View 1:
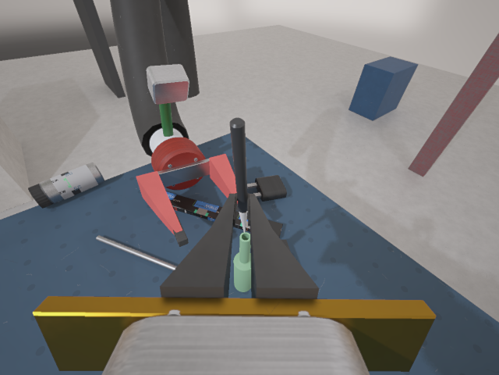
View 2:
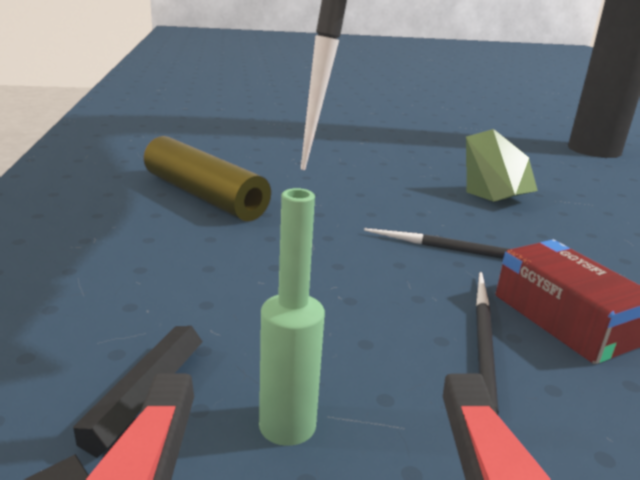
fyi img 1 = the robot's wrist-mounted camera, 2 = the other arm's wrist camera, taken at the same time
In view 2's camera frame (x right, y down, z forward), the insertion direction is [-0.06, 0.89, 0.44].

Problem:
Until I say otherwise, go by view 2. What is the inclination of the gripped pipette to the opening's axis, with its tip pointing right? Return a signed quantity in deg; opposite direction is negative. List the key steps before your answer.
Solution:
Tip at (302, 169)
30 mm back along its center line: (322, 63)
If it were straight, that would be at (308, 62)
The difference has a component of 14.7 px right
At about 3.68 px/mm, that's 14.7 / 3.68 = 4.0 mm
Its top leans asin(4.0 / 30) = 8° that way, so its tip points left
So: -8

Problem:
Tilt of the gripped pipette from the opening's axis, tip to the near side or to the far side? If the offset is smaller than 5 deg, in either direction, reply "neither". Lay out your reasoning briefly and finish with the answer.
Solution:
If it were straight, the gripped pipette would be seen about 71° from end-on
It's seen about 78° from end-on
Its top leans 78 - 71 = 7° to the far side, so its tip points to the near side
So: Near side
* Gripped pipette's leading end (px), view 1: (244, 231)
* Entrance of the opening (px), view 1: (245, 236)
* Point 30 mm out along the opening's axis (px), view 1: (246, 214)
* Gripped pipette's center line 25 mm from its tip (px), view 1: (243, 217)
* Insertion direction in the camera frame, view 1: [-0.04, 0.71, 0.70]
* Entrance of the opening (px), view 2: (298, 194)
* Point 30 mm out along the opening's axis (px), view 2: (303, 92)
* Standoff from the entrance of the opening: 8.0 mm
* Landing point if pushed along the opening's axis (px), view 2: (301, 194)
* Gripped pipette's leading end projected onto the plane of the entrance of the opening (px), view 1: (244, 237)

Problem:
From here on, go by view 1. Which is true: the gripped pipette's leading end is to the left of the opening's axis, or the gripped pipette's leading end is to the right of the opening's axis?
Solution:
Left

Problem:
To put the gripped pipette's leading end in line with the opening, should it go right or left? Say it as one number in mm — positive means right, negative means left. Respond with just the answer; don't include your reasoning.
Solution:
+1.0

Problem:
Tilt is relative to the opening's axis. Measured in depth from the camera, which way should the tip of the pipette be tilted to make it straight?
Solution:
Toward the camera
